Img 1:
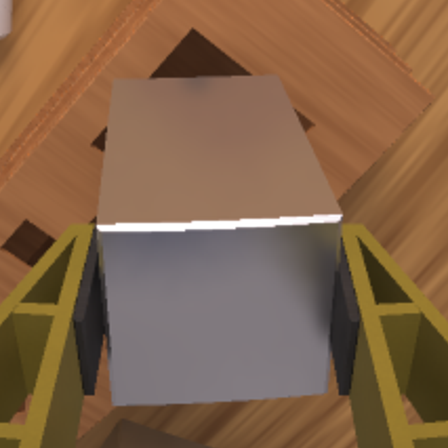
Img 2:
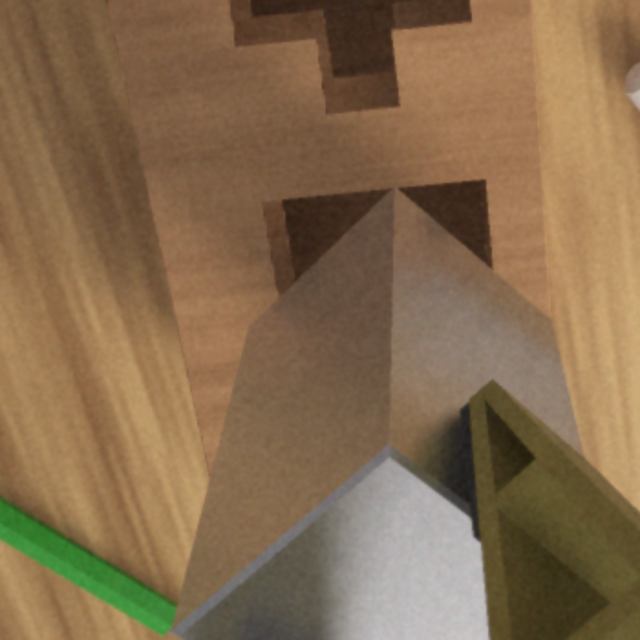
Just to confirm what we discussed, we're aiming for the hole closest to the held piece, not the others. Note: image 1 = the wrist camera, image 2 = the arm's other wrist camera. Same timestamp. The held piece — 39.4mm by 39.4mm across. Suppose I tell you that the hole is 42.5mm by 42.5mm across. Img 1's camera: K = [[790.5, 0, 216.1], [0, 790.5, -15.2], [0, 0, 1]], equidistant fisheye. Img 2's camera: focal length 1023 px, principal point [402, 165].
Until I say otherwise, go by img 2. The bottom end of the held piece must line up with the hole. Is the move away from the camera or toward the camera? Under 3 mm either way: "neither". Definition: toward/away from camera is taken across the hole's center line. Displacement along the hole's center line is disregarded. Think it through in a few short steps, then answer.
Img 2: tip at [399, 321], hole at [385, 289]
Img 1: tip at [196, 150], hole at [202, 136]
Let g be the gap along the axis, d the offset away from img 2's camera, and s the offset to the right in img 2
s ≈ 2.6 mm
In img 2 it looks 5.8 mm out along the axis: 0.48 g + 0.88 d - 0.01 s = 5.8
In img 1 it looks 3.5 mm out along the axis: 0.42 g - 0.57 d - 0.7 s = 3.5
Solving: g = 12.4 mm, d = -0.2 mm
Final answer: neither

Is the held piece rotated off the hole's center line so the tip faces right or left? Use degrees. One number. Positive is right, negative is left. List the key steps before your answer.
Tip at [399, 321]
50 mm back along its center line: [398, 515]
If it were straight, that would be at [401, 505]
The difference has a component of 3.5 px left
At about 7.17 px/mm, that's 3.5 / 7.17 = 0.5 mm
Its tail end leans asin(0.5 / 50) = 1° that way, so its tip points right
Final answer: 1

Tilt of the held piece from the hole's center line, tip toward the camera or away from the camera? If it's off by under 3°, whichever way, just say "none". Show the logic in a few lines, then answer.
Tip at [399, 321]
50 mm back along its center line: [398, 515]
If it were straight, that would be at [401, 505]
The difference has a component of 9.9 px away from the camera
At about 5.76 px/mm, that's 9.9 / 5.76 = 1.7 mm
Its tail end leans asin(1.7 / 50) = 2° that way, so its tip points toward the camera
Final answer: none

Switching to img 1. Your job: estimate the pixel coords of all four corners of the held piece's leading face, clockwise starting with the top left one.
[116, 81], [273, 76], [270, 213], [123, 218]

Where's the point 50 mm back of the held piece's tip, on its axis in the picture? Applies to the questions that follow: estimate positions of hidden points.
[212, 259]

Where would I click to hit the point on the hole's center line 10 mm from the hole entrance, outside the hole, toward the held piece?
[204, 152]

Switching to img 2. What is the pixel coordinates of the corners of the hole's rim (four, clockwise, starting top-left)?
[261, 201], [485, 179], [501, 371], [293, 391]

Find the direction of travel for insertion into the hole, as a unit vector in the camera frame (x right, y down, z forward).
[-0.01, -0.37, 0.93]

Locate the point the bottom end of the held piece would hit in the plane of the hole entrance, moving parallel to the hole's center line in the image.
[399, 288]

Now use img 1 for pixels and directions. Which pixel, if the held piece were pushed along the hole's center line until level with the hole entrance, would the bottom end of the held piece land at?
[195, 130]
